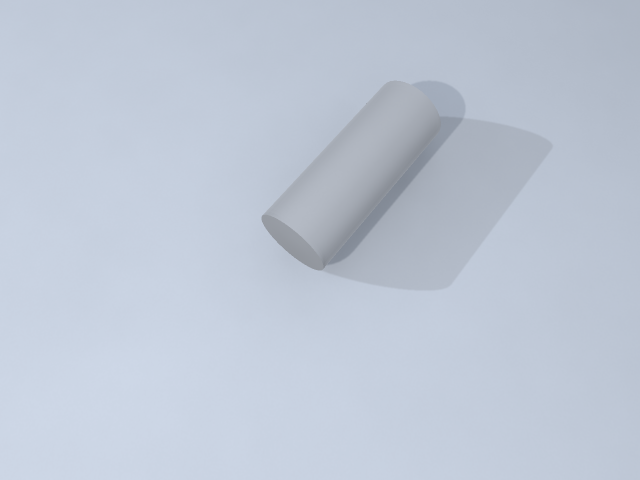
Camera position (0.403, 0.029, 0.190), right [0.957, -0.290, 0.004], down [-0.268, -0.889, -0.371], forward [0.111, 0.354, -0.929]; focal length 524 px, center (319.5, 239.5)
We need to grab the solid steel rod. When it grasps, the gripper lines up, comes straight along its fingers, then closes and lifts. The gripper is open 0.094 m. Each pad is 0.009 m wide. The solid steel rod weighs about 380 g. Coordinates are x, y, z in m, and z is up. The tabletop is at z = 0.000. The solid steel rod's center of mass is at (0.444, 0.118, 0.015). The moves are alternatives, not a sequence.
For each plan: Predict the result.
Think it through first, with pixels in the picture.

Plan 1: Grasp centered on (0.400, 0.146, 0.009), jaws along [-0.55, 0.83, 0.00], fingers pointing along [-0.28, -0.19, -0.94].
Open fingertips: (144, 86) and (316, 216)
Their height above the table: 0.009 m
Way in: a finger hits the solid steel rod at (340, 171).
Answer: A finger hits the solid steel rod on the way in.

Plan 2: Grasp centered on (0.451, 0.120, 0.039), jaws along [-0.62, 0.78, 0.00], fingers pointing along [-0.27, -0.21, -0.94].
Open fingertips: (265, 63) and (500, 198)
Their height above the table: 0.039 m
Way in: clear.
Between the pads: nothing. They close 0.009 m short of it.
Answer: The fingers miss it, and close on air.

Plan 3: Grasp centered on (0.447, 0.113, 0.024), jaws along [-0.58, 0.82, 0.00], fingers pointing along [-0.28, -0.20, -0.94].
Open fingertips: (268, 102) and (480, 243)
Their height above the table: 0.024 m
Way in: clear.
The fingers overlap it by 0.007 m from their tips.
They meet a corner or a slope.
That's too steep for friction to hold.
Answer: It slips out of the fingers as they lift.
